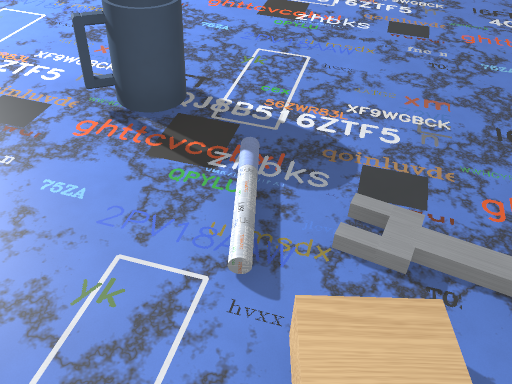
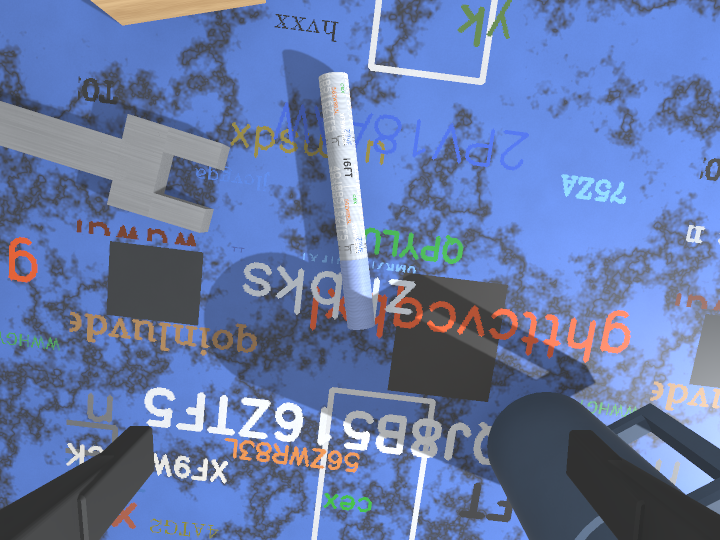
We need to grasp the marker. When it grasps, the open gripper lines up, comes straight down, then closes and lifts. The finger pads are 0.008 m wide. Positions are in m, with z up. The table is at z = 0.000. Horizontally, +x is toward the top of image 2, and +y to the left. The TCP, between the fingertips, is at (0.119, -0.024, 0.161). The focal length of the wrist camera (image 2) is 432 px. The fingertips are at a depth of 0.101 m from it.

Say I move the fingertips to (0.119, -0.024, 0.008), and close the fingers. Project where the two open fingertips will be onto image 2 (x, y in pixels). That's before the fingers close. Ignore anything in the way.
(278, 306) and (442, 307)

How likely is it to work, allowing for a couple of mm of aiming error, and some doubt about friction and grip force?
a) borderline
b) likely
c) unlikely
a

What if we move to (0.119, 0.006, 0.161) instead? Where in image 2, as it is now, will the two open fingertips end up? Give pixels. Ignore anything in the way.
(26, 448) and (438, 452)

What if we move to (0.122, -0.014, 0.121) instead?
(181, 372) and (477, 375)
